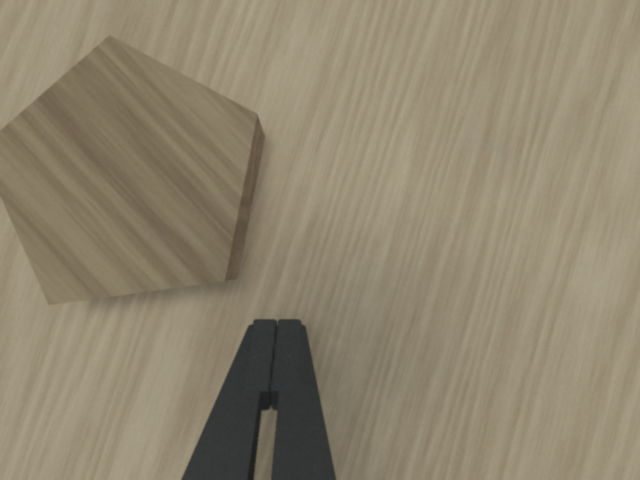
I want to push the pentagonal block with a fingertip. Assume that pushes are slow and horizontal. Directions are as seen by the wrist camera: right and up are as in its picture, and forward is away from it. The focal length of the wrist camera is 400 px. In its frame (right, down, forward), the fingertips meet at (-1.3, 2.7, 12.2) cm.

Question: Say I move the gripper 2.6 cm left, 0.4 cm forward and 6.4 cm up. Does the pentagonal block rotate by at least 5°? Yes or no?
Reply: Yes

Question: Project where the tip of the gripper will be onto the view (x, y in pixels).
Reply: (195, 123)

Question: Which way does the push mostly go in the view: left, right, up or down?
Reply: up
